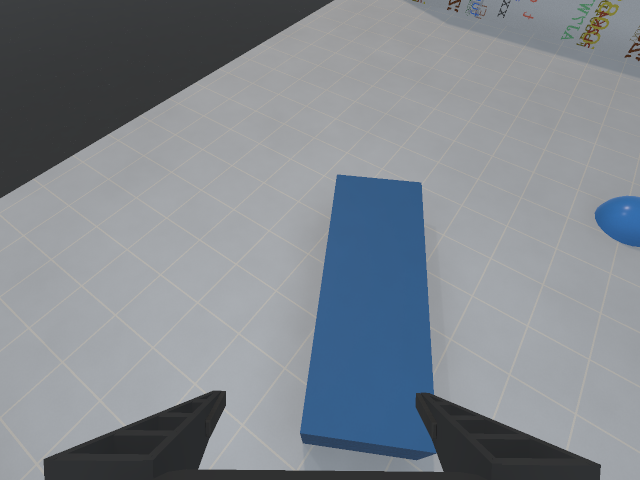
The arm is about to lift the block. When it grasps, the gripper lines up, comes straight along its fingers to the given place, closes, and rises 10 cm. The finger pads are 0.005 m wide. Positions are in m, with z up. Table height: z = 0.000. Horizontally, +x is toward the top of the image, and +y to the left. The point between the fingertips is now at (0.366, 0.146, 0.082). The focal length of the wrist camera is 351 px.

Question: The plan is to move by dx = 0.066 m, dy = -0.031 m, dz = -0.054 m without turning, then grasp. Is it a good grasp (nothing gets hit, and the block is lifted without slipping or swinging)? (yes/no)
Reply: yes

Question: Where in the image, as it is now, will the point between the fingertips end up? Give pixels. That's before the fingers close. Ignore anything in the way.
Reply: (371, 298)

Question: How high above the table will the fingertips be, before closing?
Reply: 0.028 m

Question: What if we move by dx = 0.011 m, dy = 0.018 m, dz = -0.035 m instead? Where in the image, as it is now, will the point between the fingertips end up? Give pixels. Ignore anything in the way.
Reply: (281, 389)

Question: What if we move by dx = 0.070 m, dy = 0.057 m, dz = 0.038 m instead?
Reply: (175, 182)

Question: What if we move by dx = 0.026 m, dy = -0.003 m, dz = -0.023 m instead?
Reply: (326, 349)
